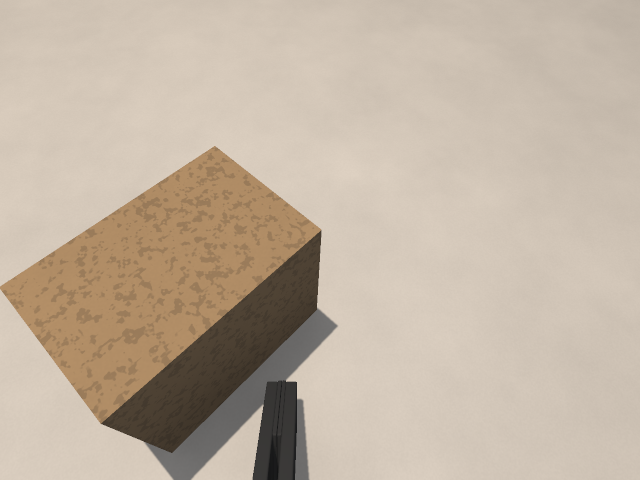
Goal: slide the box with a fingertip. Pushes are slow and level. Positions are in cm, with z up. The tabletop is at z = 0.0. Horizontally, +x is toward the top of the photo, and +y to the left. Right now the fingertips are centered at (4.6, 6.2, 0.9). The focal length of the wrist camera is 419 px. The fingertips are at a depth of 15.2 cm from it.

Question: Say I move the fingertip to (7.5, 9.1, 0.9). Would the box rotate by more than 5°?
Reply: No.

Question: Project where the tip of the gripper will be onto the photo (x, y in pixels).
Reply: (211, 327)
